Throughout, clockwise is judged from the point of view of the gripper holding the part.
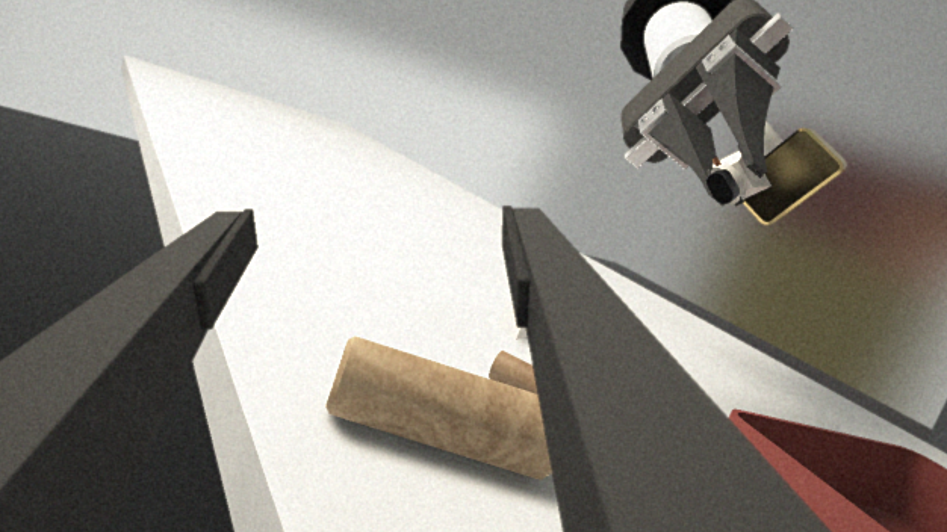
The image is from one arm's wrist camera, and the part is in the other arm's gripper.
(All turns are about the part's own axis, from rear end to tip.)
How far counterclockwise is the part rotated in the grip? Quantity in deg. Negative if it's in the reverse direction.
13

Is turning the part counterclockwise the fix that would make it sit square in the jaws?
No
